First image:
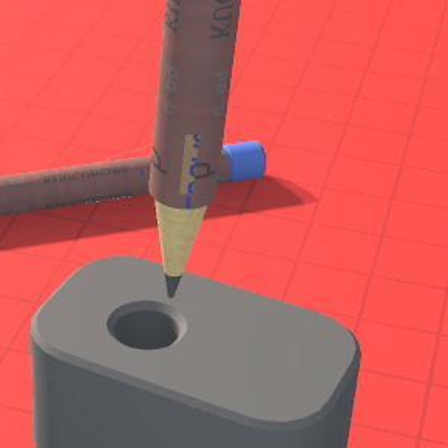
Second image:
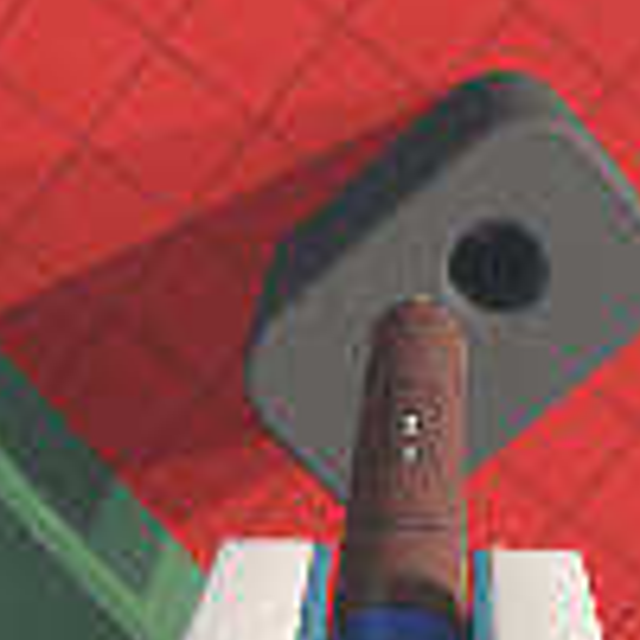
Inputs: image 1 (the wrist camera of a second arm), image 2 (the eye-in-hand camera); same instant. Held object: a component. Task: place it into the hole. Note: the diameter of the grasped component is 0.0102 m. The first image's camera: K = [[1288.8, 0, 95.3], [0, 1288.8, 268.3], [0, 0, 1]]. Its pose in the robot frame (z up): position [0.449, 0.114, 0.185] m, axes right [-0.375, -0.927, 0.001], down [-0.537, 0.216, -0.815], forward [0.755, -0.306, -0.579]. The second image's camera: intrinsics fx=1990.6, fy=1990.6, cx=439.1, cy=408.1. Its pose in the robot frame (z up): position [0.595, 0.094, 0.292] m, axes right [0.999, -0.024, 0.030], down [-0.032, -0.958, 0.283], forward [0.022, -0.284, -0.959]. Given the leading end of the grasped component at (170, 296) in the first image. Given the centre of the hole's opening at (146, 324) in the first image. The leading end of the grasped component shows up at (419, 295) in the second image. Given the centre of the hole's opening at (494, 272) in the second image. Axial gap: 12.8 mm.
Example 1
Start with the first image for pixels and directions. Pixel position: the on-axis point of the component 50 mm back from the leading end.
(202, 8)
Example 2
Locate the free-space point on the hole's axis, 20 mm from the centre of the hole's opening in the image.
(149, 227)
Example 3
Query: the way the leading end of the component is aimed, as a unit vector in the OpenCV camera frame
[-0.05, 0.80, 0.60]
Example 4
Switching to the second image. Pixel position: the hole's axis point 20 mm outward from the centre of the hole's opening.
(504, 309)
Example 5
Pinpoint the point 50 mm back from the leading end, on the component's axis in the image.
(410, 436)
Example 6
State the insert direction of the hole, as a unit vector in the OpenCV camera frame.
[-0.03, -0.28, 0.96]
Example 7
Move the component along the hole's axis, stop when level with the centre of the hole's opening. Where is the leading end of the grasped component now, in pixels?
(417, 271)
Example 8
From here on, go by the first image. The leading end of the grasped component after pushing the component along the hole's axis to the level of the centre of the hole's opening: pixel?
(168, 357)
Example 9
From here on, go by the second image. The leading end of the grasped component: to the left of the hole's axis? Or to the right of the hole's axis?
left
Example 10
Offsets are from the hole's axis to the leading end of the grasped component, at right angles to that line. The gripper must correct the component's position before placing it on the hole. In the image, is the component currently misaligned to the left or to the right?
To the left
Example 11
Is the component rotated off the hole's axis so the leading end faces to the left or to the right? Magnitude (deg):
right, 2°
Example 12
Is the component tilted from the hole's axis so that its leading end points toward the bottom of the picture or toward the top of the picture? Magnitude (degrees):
up, 2°
